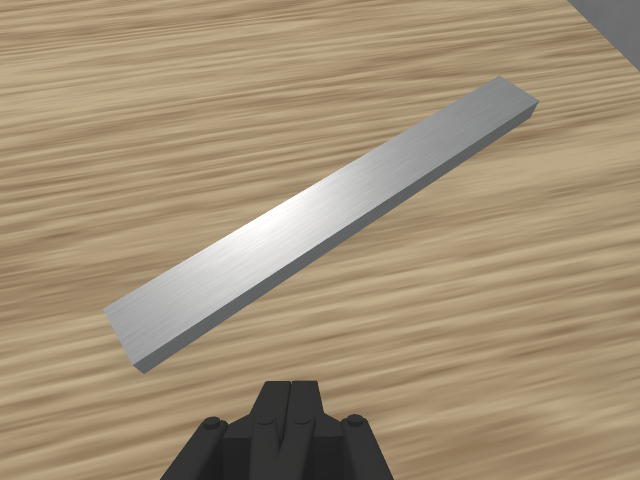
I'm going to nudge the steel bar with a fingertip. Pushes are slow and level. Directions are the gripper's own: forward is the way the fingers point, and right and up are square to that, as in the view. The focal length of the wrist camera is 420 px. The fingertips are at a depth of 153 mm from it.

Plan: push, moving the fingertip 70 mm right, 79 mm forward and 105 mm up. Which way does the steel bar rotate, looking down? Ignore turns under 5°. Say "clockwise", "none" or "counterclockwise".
counterclockwise

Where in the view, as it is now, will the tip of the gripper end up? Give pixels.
[427, 148]

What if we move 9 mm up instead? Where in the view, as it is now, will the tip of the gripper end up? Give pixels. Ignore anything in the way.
[291, 387]
